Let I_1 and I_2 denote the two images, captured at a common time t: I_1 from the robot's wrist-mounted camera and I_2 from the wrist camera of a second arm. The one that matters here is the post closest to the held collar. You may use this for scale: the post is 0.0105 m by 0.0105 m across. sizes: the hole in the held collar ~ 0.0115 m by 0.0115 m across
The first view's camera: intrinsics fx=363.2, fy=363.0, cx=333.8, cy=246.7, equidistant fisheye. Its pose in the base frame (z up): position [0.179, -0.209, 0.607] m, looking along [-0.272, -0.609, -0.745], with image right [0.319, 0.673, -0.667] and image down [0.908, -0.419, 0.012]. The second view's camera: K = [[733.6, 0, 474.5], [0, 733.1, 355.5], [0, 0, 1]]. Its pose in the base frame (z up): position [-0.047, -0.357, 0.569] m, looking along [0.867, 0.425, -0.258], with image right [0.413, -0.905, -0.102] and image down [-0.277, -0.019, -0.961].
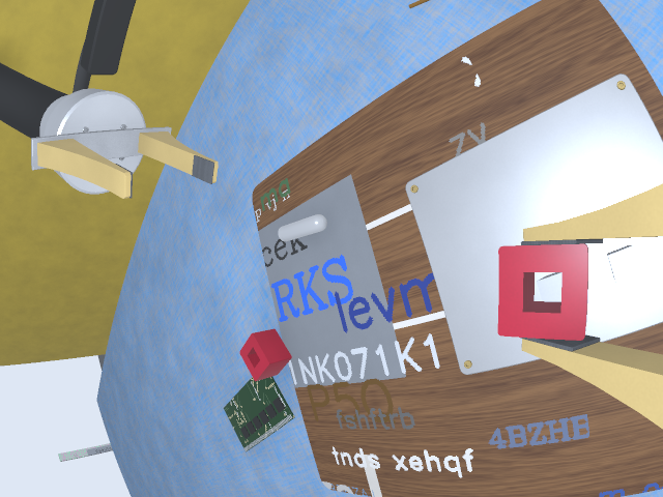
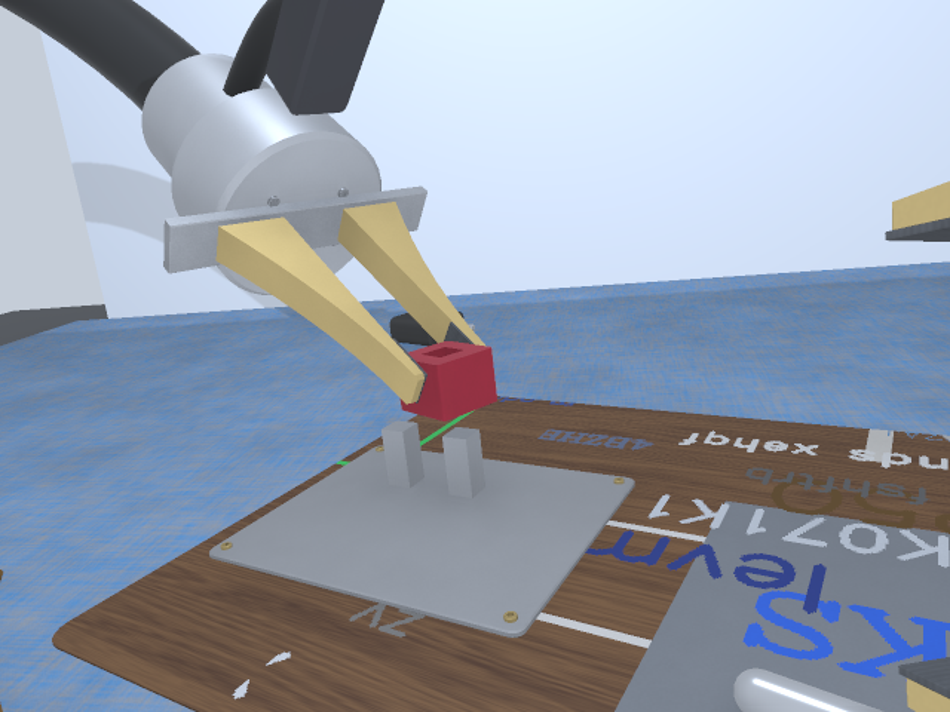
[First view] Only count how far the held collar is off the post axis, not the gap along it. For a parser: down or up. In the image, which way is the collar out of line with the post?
up
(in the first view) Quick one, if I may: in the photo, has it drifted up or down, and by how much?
Up, 3.5 mm
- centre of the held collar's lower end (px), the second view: [449, 405]
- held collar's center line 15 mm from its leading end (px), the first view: [544, 290]
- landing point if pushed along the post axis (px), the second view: [453, 435]
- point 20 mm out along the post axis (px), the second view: [455, 383]
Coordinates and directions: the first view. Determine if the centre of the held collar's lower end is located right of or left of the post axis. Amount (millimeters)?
0.5 mm right
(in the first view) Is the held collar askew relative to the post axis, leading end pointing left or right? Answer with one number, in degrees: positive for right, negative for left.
-1
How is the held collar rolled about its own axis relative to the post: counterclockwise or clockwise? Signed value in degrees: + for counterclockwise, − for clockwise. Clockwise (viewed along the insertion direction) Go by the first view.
-18
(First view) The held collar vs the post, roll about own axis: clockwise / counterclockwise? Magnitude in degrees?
18 degrees clockwise
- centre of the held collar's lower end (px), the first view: [550, 284]
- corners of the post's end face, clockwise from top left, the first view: [536, 281], [561, 272], [569, 300], [544, 308]
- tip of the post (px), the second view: [460, 433]
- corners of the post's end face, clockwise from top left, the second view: [442, 436], [456, 426], [479, 429], [465, 439]
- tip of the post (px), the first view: [553, 290]
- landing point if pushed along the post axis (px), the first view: [554, 281]
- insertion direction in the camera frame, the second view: [0.10, 0.96, 0.26]
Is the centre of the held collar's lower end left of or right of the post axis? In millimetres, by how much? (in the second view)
3.1 mm left
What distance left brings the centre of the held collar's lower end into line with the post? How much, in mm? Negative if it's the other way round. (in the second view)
-3.1
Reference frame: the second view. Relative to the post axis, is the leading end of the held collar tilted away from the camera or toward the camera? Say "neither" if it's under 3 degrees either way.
neither
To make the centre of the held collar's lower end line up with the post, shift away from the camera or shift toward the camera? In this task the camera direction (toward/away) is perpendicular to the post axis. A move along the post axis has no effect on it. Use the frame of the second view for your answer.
away
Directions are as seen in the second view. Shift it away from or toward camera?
Away
